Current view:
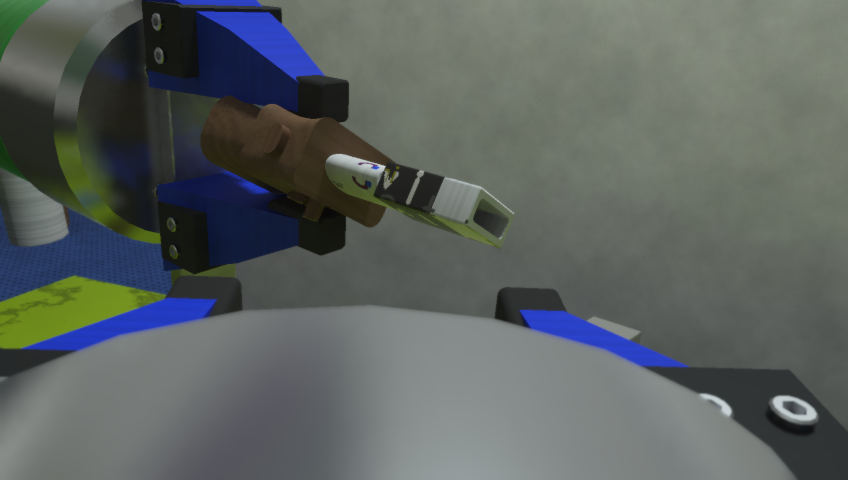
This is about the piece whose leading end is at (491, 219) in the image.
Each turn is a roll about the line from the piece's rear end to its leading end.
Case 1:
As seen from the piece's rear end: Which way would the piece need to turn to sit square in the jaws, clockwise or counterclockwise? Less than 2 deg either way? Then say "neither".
Clockwise
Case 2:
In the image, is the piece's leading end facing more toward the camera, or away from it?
Toward
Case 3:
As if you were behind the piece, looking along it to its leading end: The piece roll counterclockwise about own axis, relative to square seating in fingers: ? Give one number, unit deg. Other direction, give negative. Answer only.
31
